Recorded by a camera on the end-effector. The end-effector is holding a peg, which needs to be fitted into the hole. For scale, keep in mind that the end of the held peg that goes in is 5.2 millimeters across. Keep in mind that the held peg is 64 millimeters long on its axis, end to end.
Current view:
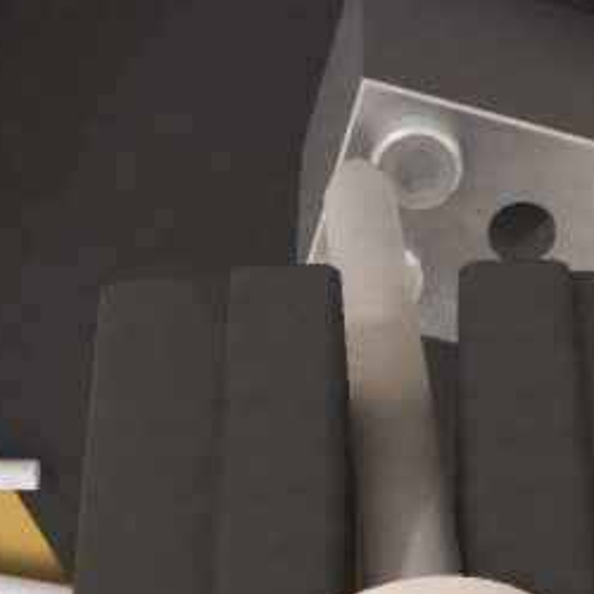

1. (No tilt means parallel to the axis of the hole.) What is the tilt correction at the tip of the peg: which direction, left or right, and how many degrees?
Right, 3°

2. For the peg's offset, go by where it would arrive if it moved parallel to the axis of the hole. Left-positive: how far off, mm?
12 mm

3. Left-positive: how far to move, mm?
-12 mm

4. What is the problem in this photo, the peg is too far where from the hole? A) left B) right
A

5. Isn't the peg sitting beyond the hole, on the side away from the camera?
No
